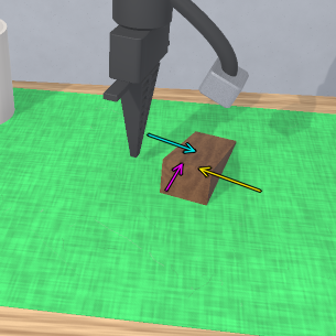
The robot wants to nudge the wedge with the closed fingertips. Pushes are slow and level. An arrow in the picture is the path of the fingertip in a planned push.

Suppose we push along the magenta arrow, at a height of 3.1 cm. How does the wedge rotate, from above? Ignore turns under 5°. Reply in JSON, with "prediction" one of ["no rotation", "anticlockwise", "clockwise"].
{"prediction": "no rotation"}
